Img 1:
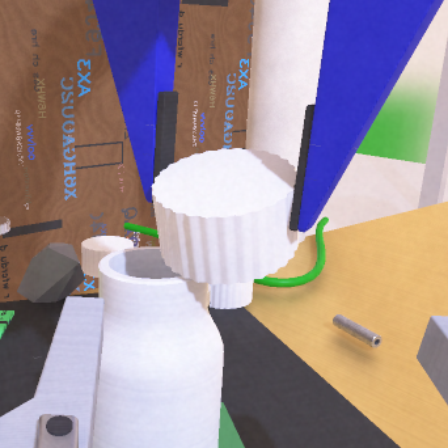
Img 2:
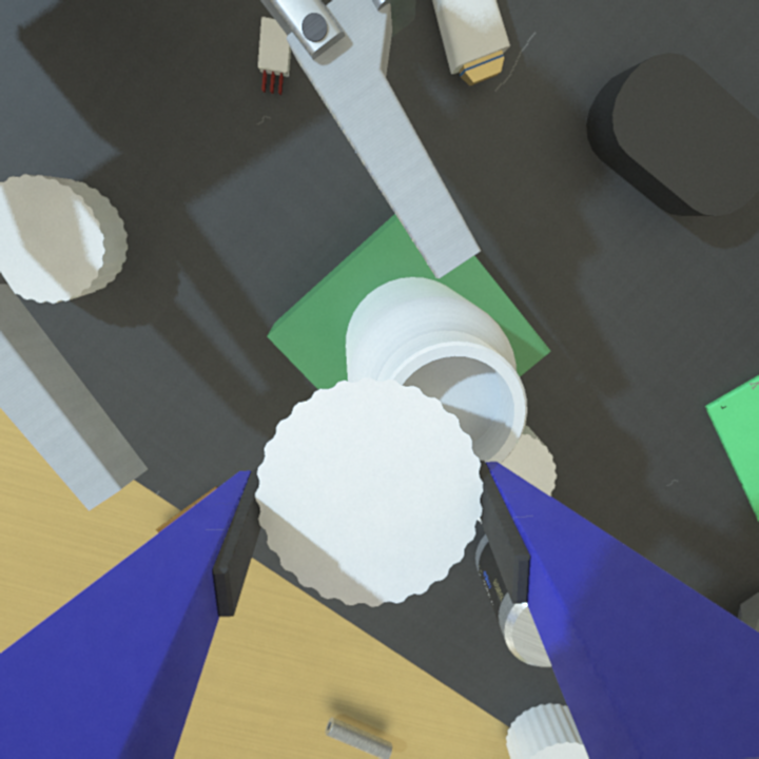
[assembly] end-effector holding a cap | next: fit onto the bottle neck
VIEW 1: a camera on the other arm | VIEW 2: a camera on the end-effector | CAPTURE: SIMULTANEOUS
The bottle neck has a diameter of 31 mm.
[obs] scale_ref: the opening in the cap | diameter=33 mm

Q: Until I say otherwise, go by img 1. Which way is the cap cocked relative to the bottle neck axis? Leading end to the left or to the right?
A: right
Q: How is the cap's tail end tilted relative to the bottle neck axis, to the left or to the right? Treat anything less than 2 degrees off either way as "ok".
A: left
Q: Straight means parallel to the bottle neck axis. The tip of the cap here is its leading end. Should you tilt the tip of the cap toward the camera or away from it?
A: toward
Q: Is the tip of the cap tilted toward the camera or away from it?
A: away
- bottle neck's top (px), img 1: [153, 262]
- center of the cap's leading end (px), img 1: [228, 243]
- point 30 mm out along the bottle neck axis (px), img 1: [155, 154]
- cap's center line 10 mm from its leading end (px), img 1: [225, 212]
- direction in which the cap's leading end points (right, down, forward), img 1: [0.15, 0.80, 0.59]
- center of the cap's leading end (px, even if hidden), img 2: [367, 474]
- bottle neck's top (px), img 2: [453, 416]
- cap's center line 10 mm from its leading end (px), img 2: [368, 482]
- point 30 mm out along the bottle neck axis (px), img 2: [491, 483]
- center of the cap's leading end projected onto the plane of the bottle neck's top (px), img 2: [365, 461]
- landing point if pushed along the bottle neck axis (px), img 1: [226, 265]
